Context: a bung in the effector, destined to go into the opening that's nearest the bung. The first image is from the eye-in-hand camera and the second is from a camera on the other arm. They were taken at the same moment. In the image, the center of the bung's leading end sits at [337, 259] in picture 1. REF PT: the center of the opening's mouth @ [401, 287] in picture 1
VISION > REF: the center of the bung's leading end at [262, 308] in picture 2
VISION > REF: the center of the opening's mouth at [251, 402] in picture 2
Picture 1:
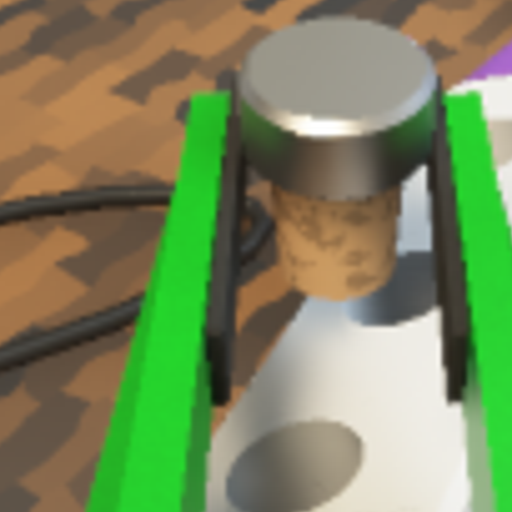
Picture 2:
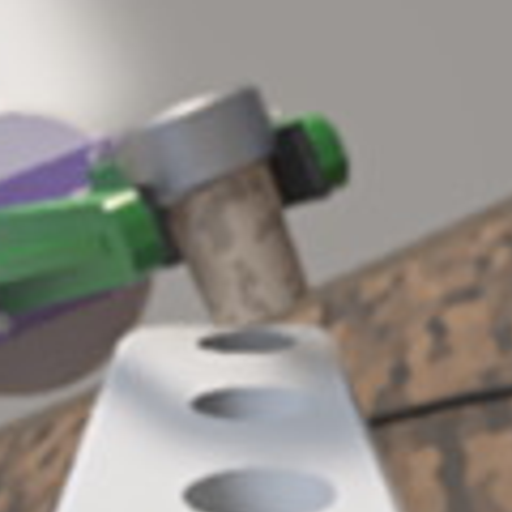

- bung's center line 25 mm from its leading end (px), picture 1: [336, 82]
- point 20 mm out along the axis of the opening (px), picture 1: [348, 149]
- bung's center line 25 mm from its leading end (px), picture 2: [187, 123]
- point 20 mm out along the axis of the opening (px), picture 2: [248, 238]
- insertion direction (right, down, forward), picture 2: [0.02, 0.99, 0.10]
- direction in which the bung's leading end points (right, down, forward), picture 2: [0.38, 0.92, 0.04]
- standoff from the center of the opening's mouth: 10.0 mm
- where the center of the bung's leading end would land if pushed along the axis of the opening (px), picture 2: [263, 385]
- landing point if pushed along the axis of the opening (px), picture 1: [365, 327]
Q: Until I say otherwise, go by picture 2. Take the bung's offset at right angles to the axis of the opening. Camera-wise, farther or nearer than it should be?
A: Farther
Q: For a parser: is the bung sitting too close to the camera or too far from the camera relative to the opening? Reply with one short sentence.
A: It is too far from the camera.
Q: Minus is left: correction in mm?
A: -1.6 mm
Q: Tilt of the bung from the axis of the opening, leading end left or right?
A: right
